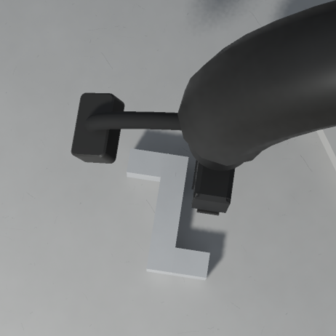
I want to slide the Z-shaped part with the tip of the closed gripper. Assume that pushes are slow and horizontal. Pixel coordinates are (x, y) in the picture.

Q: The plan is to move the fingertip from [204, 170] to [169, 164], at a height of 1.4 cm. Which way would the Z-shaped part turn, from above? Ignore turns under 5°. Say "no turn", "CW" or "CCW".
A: CCW
